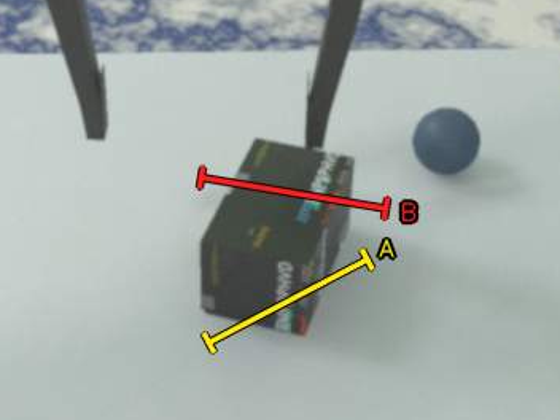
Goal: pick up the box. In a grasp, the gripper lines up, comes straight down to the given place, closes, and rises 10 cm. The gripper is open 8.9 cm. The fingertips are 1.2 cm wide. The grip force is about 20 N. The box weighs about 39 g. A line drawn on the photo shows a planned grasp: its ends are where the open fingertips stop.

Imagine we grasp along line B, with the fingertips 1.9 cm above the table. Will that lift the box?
Yes.
